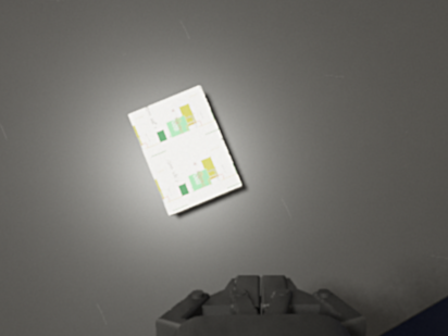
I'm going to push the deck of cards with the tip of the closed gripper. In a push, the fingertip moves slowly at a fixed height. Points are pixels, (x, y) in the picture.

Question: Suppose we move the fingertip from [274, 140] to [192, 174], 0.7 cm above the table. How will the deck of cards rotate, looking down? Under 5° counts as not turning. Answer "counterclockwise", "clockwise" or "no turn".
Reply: clockwise
